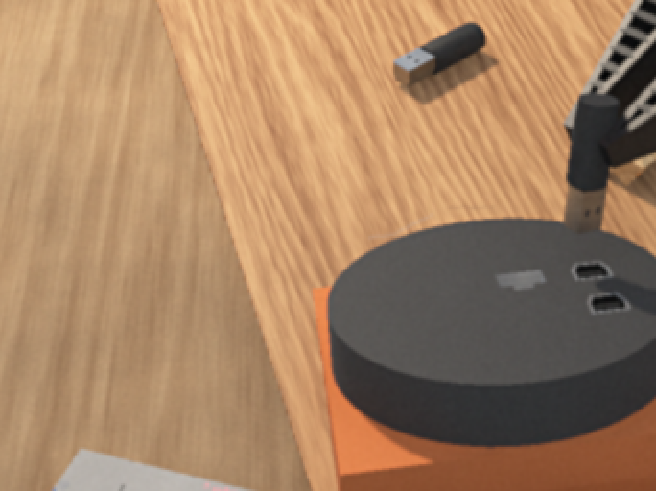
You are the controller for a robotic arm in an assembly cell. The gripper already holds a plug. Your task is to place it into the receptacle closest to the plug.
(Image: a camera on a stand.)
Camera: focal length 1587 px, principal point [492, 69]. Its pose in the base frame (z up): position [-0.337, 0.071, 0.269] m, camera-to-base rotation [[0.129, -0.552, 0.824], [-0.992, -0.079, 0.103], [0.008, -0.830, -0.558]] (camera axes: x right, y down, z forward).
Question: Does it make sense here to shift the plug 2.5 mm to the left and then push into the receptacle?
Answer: No. That move goes the wrong way. Tilt the plug's back end 8° to the left, pivoting on its tip. Turn it 28° clockwise, as seen from its back end. Move the plug 2.5 mm to the right. Then push it straight in.
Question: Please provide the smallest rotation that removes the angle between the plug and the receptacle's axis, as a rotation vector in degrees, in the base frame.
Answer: [-8, -1, 2]
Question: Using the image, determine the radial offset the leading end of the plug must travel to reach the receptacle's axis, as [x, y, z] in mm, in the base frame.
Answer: [-0.2, -2.5, 0.2]
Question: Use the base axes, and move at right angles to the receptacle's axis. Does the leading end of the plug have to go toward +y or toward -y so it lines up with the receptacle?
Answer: -y
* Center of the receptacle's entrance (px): [590, 270]
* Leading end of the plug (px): [580, 226]
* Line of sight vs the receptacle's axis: 63°
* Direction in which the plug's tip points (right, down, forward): [-0.11, 0.94, 0.33]
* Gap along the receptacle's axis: 12.4 mm
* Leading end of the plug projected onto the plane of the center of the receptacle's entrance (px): [581, 270]
